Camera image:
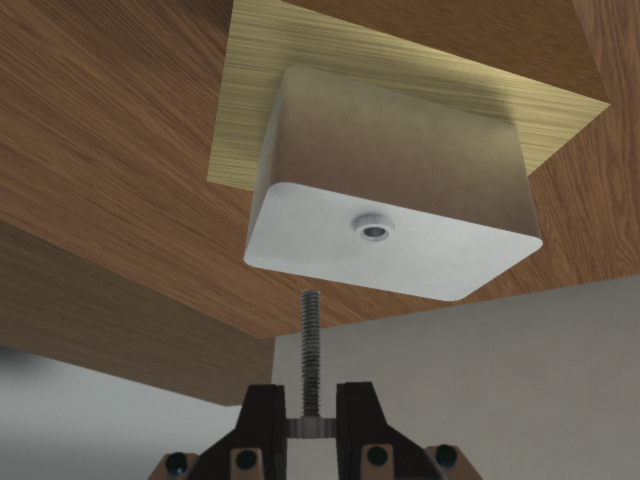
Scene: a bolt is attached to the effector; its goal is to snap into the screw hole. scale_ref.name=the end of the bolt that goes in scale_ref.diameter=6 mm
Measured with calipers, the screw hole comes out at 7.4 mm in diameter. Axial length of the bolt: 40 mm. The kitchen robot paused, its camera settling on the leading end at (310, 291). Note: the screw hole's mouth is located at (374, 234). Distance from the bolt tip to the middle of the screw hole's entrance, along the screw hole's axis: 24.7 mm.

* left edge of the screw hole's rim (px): (363, 234)
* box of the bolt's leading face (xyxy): [300, 289, 320, 293]
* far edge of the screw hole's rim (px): (373, 240)
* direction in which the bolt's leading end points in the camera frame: [-0.01, -0.94, 0.34]
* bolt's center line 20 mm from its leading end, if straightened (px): (306, 357)
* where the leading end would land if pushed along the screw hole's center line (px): (314, 221)
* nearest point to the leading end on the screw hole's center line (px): (375, 302)
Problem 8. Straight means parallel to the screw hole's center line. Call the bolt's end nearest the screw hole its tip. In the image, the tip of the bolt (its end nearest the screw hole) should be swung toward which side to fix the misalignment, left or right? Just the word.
right
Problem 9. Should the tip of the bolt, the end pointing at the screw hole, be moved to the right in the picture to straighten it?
Yes
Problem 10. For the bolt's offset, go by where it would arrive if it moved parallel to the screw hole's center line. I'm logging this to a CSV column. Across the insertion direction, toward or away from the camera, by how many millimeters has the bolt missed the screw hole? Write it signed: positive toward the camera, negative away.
7
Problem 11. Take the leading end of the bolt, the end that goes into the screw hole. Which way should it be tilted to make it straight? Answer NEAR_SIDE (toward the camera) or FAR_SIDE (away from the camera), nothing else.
FAR_SIDE
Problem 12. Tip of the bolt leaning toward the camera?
Yes
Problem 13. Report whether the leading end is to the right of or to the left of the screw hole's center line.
left
